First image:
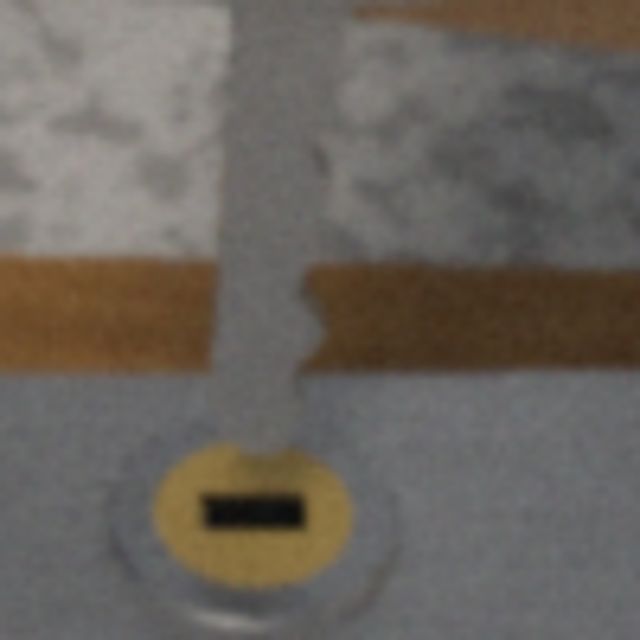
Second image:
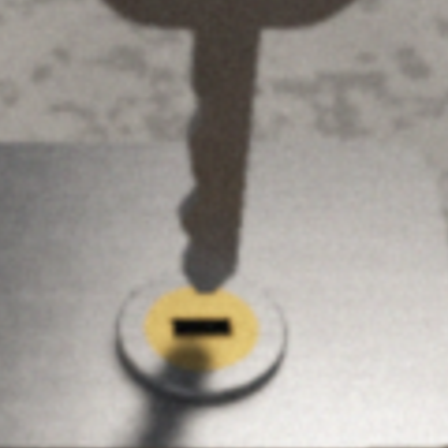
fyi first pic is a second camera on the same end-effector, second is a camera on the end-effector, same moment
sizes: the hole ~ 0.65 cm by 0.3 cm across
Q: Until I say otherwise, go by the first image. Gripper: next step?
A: It's lined up and straight, so push it straight in.
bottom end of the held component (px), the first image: (260, 439)
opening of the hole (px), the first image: (253, 512)
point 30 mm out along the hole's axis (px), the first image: (283, 119)
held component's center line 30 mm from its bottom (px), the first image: (293, 18)
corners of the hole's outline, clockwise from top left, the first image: (199, 494), (304, 494), (307, 530), (201, 531)
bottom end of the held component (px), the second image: (204, 284)
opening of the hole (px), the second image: (201, 327)
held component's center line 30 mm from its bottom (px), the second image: (223, 39)
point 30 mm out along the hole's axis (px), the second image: (220, 98)
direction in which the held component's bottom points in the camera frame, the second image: [-0.02, 0.63, 0.78]
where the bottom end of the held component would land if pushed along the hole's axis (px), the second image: (200, 327)
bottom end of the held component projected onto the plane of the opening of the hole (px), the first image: (255, 512)
